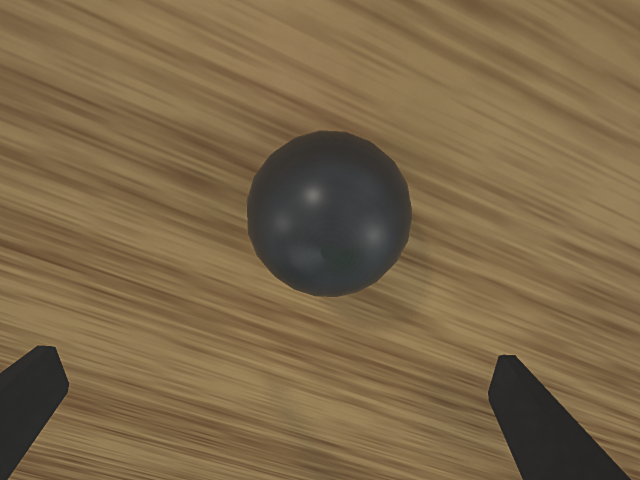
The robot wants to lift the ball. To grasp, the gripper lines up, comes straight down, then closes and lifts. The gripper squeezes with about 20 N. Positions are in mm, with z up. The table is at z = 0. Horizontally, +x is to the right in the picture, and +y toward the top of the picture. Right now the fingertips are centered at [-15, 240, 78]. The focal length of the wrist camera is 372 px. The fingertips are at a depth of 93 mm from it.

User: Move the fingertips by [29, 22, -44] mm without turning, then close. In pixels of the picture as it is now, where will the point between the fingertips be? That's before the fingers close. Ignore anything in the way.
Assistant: [378, 219]

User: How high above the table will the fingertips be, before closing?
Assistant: 34 mm

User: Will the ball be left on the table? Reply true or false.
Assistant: false

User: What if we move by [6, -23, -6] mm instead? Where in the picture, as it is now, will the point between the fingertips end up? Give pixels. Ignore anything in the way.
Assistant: [304, 413]

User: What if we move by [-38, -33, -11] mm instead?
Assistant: [166, 421]

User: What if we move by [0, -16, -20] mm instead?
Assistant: [287, 359]
